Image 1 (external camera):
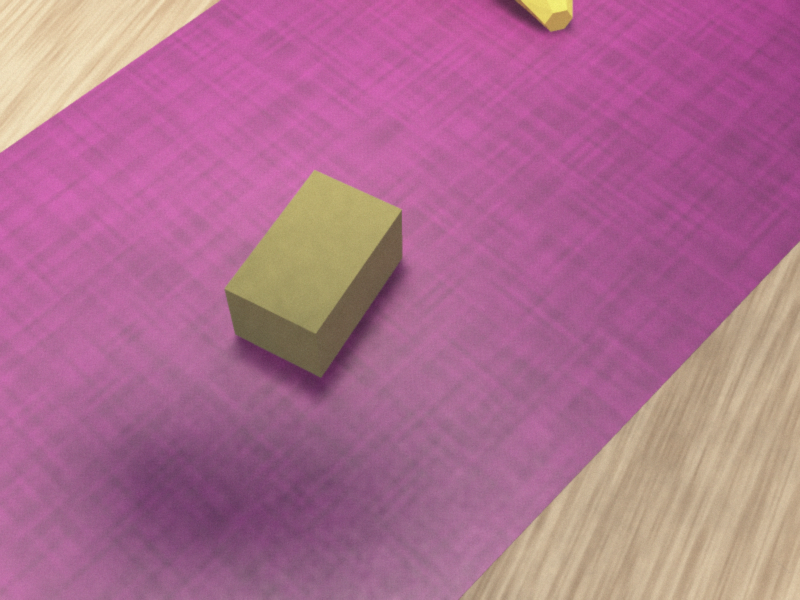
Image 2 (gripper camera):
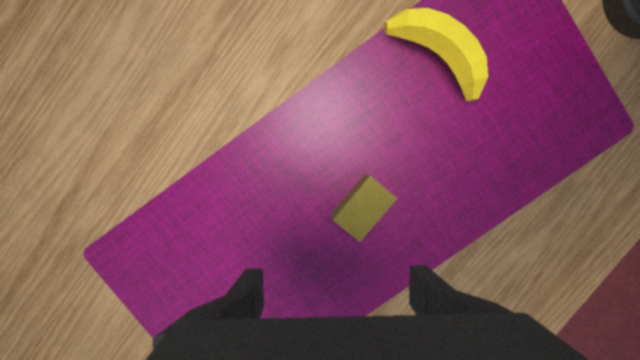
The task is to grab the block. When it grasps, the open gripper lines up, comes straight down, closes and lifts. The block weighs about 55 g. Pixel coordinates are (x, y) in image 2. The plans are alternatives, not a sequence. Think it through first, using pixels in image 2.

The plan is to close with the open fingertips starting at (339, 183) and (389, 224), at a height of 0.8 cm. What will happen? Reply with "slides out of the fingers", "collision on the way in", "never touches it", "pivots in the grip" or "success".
Way in: clear.
The fingers overlap it by 2.2 cm from their tips.
Width at the pads: 3.5 cm
Once gripped, the pads press on it head-on.
Weight: about 55 g
Center of mass: (362, 206), 0.3 cm horizontally from the middle of where it's gripped
The pads can hold that.
Answer: success

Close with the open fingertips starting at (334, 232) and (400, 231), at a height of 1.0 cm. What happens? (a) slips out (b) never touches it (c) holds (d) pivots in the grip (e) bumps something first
Way in: clear.
The fingers overlap it by 2.0 cm from their tips.
They meet a corner or a slope.
That's too steep for friction to hold.
Answer: a

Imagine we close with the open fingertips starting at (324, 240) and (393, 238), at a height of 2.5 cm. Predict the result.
Way in: clear.
The fingers overlap it by 0.5 cm from their tips.
They only catch its edge, so the first finger pushes it aside.
Answer: A finger catches its edge, and pushes it aside.

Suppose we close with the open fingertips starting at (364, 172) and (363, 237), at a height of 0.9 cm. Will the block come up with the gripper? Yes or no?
Way in: clear.
The fingers overlap it by 2.1 cm from their tips.
Width at the pads: 6.6 cm
Once gripped, the pads press on it head-on.
Weight: about 55 g
Center of mass: (362, 206), 0.3 cm horizontally from the middle of where it's gripped
The pads can hold that.
Answer: Yes

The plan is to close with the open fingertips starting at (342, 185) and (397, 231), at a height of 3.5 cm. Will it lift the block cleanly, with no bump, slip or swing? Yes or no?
Way in: clear.
Between the pads: nothing. They close 0.6 cm short of it.
Answer: No

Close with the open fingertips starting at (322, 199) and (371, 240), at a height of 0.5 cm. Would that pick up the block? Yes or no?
Way in: clear.
The fingers overlap it by 2.5 cm from their tips.
Width at the pads: 3.5 cm
Once gripped, the pads press on it head-on.
Weight: about 55 g
Center of mass: (362, 206), 2.4 cm horizontally from the middle of where it's gripped
The pads can hold that.
Answer: Yes

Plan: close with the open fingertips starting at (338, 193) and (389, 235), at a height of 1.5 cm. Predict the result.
Way in: clear.
The fingers overlap it by 1.5 cm from their tips.
Width at the pads: 3.5 cm
Once gripped, the pads press on it head-on.
Weight: about 55 g
Center of mass: (362, 206), 0.6 cm horizontally from the middle of where it's gripped
The pads can hold that.
Answer: It's held firmly, and lifts cleanly.

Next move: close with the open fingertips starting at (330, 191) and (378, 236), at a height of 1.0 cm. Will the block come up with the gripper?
Way in: clear.
The fingers overlap it by 1.9 cm from their tips.
Width at the pads: 3.6 cm
Once gripped, the pads press on it head-on.
Weight: about 55 g
Center of mass: (362, 206), 1.1 cm horizontally from the middle of where it's gripped
The pads can hold that.
Answer: Yes
